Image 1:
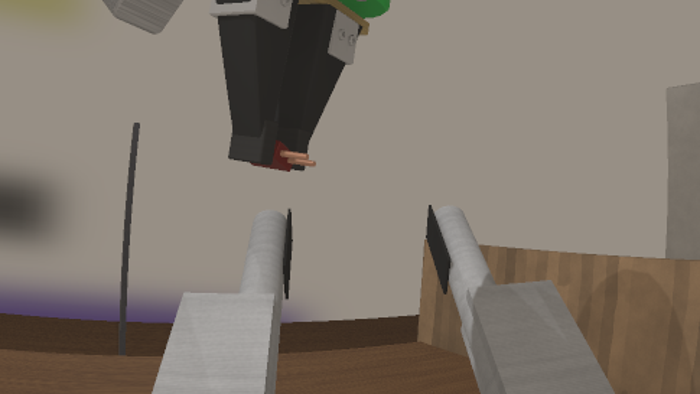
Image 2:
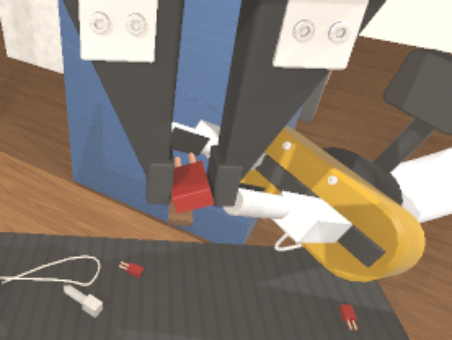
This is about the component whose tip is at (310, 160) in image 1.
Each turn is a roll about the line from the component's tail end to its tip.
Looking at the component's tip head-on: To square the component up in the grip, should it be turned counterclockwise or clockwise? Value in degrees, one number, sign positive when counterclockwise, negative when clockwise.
20.0
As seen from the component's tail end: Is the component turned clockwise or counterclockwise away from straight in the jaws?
counterclockwise
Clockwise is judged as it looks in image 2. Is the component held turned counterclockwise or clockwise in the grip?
counterclockwise
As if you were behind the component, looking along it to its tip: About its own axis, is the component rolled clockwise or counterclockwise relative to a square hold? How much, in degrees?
20.0° counterclockwise
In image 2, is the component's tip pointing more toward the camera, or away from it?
away
